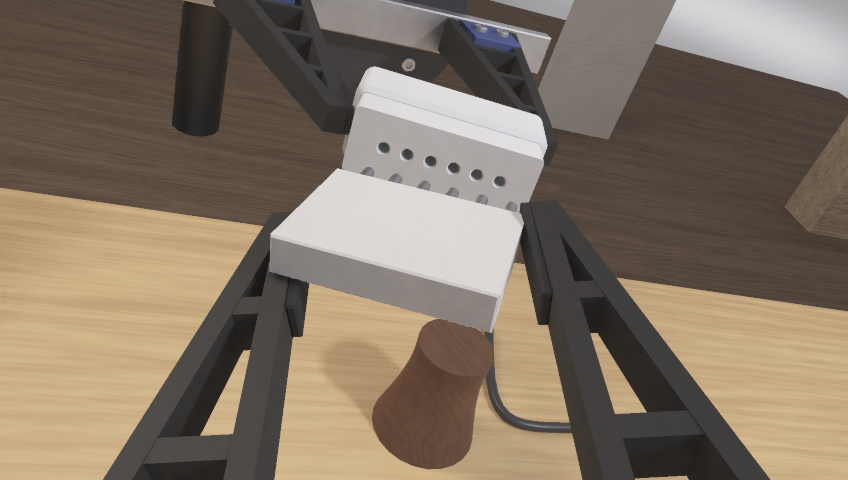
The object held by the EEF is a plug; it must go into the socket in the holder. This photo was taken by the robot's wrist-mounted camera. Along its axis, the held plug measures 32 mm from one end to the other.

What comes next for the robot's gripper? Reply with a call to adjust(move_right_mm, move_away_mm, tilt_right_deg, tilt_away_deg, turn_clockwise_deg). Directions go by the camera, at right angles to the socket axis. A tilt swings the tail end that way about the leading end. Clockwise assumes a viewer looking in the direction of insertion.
adjust(0.0, 7.4, 12, 1, 8)

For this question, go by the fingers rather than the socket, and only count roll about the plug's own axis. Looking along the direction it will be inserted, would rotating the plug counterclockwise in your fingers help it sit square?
Yes

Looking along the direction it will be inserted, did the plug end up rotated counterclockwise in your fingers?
No

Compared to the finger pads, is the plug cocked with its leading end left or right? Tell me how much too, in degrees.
Right, 17.1°
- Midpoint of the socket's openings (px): [441, 165]
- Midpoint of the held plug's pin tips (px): [439, 189]
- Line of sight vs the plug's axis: 27.4°
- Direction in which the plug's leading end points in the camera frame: [0.25, -0.45, 0.85]
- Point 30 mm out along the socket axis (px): [433, 236]
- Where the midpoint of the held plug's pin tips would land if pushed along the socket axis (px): [445, 132]
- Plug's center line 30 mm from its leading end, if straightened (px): [428, 287]
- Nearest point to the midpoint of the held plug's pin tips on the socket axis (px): [435, 226]
